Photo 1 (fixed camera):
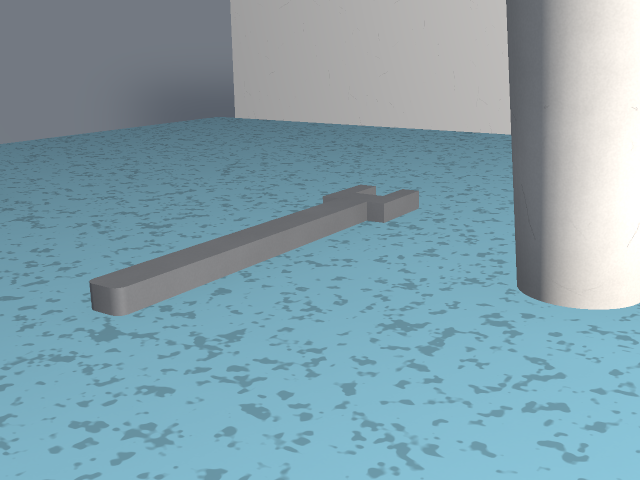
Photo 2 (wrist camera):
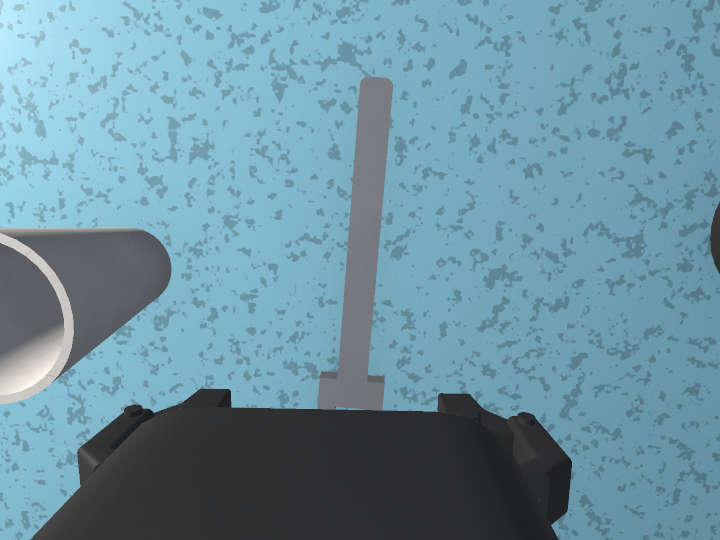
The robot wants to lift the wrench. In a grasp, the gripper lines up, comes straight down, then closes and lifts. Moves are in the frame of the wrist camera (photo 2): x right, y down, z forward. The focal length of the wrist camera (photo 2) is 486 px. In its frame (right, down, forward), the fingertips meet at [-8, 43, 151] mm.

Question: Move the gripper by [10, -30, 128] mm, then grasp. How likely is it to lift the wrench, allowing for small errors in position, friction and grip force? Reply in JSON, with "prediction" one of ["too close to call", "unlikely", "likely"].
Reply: {"prediction": "too close to call"}

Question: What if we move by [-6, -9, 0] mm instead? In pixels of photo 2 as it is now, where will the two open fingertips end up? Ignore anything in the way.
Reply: [212, 377] and [418, 380]

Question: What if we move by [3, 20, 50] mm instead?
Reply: [270, 422] and [425, 425]
